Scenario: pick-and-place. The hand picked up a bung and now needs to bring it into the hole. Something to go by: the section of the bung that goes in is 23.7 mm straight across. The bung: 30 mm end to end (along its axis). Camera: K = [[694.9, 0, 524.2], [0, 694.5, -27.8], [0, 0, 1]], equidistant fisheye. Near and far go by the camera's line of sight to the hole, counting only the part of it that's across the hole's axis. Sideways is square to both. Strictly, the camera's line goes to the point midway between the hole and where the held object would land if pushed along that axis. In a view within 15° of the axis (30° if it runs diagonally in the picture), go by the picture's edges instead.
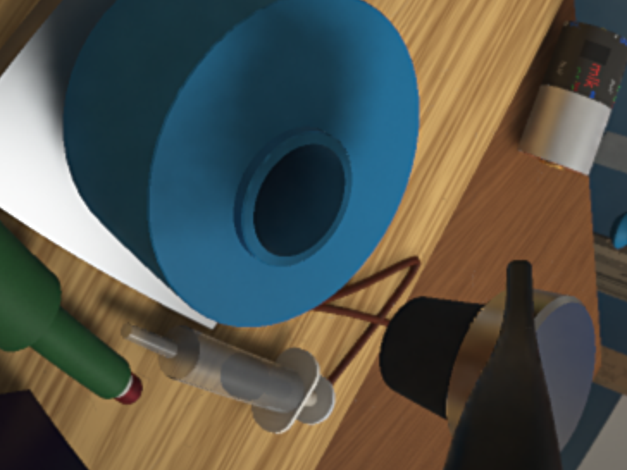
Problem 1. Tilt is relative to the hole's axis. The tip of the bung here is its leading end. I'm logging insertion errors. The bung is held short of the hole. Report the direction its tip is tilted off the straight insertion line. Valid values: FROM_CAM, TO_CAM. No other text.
FROM_CAM
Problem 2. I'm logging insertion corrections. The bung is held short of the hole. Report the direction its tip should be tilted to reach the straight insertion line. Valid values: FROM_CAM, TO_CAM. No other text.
TO_CAM
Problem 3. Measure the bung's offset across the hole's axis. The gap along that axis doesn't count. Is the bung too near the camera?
No
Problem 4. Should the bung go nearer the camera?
Yes
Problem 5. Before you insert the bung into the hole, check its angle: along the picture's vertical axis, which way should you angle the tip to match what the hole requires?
Up
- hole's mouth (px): [301, 201]
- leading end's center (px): [414, 345]
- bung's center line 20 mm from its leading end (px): [503, 373]
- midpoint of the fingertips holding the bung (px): [524, 370]
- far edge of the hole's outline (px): [333, 223]
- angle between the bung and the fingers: 59°
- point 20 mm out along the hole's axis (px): [377, 243]
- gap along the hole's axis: 26.4 mm
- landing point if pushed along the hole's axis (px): [318, 287]
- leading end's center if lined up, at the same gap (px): [404, 257]
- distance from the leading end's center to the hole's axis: 23.2 mm
